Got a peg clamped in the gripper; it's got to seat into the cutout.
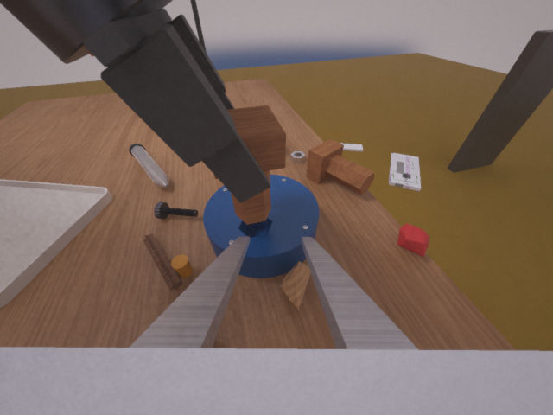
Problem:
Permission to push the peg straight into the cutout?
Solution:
Yes. It's lined up and straight, so push it straight in.
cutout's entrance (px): [255, 224]
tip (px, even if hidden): [253, 211]
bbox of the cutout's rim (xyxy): [239, 212, 271, 237]
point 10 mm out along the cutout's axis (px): [254, 216]
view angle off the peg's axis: 44.9°
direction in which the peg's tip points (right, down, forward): [0.02, 0.71, 0.71]
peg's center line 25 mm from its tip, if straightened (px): [250, 188]
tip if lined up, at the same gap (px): [253, 211]
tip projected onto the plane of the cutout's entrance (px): [255, 224]
